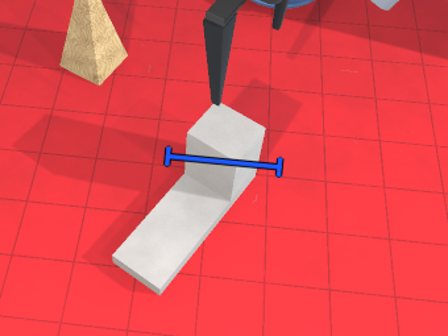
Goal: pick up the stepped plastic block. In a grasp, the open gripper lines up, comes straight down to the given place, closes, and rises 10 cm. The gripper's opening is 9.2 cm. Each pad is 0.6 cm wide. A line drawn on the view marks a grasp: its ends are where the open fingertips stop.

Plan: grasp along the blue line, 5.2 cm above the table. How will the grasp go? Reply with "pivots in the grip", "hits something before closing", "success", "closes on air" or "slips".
slips
